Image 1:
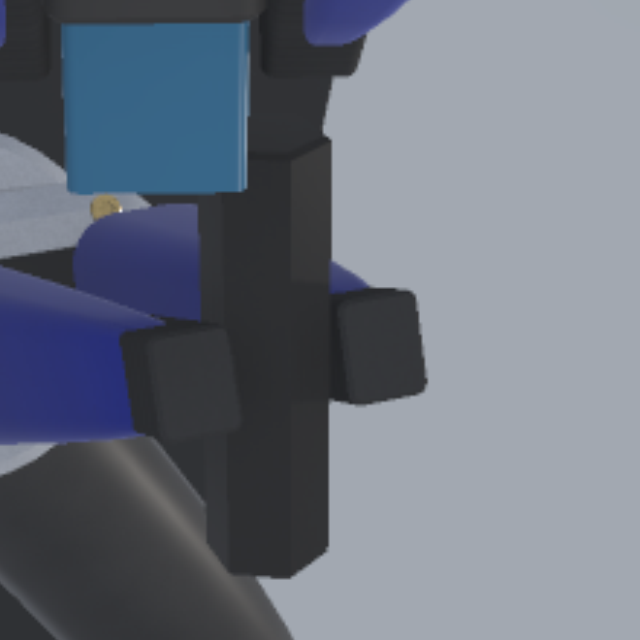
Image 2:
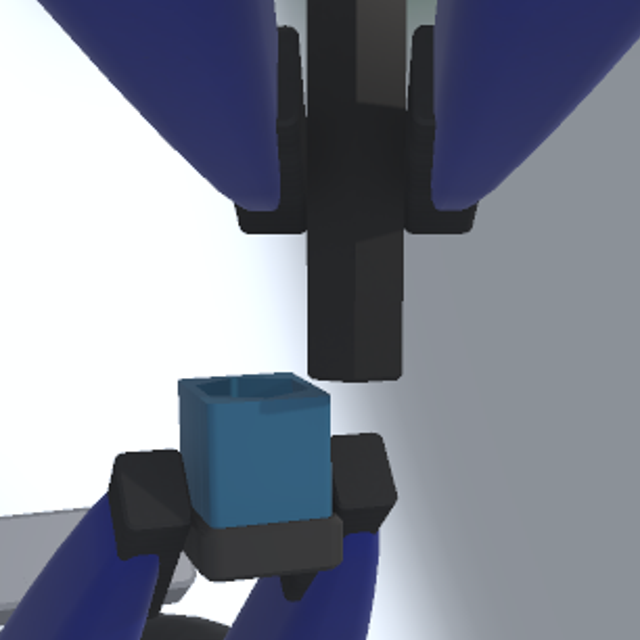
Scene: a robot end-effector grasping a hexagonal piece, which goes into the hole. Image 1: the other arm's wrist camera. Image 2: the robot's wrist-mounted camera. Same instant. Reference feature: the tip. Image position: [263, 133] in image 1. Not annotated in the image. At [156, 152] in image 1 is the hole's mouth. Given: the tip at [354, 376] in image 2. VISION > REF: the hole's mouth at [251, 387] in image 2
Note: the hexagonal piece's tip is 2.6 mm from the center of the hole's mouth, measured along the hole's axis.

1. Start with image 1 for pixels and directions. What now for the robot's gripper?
Swing the hexagonal piece's back end 3° further from the camera, pivoting on its tip. Turn it 20° anticlockwise, as seen from its back end. Shift the hexagonal piece 1.07 cm to the left and 1.10 cm nearer to the camera. Then push it straight in.
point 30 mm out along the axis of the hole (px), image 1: [159, 415]
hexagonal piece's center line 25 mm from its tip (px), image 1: [265, 350]
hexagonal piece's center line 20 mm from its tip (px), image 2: [355, 221]
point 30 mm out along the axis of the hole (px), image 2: [247, 161]
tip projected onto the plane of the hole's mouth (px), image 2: [354, 396]
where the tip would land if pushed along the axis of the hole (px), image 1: [264, 109]
